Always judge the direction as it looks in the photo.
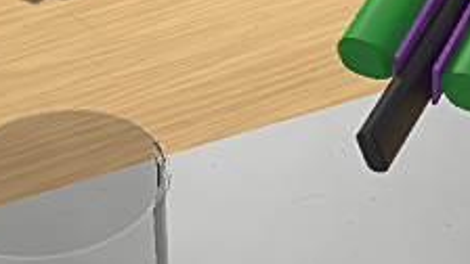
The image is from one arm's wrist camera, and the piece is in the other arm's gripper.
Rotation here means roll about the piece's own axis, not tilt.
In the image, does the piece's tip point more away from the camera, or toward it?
Toward
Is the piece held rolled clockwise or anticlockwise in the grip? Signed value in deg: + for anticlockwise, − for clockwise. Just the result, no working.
16.7
